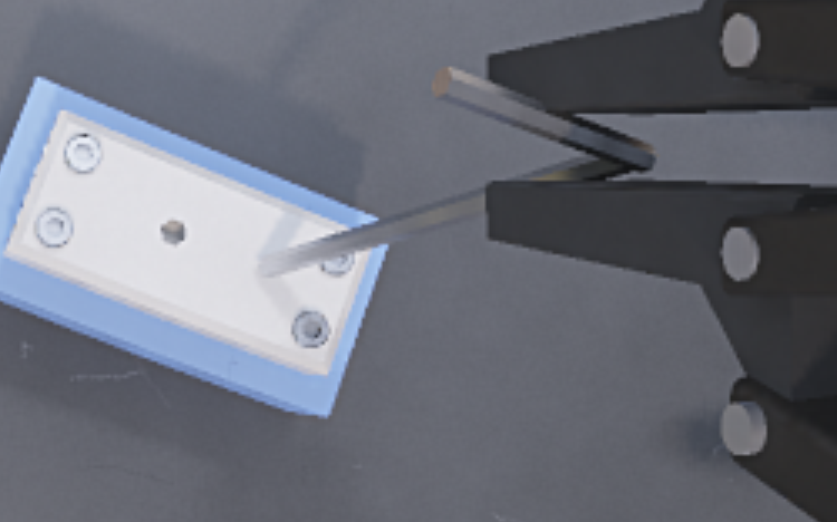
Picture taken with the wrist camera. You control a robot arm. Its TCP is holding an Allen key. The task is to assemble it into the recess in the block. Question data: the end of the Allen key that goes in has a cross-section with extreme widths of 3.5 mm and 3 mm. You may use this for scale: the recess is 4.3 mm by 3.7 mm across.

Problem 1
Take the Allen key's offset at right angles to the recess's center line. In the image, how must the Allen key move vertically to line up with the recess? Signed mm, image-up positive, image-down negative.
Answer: +5 mm
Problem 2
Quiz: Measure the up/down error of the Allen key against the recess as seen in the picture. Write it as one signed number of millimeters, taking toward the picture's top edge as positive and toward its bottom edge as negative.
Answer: -5 mm
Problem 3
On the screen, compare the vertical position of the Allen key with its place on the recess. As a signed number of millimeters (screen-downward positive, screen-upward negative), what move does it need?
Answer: -5 mm
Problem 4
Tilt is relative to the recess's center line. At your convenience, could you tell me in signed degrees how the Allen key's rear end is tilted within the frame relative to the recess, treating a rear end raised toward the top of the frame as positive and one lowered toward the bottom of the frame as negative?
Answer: +7°
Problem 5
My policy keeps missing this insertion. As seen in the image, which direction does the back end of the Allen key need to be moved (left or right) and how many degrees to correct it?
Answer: Left, 19 degrees
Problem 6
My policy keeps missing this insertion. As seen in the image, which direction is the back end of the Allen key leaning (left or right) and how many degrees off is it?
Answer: Right, 19 degrees
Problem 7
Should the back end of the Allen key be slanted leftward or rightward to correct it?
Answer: It should be slanted leftward.
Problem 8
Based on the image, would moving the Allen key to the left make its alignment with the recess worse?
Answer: No
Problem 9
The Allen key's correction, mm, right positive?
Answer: -14 mm
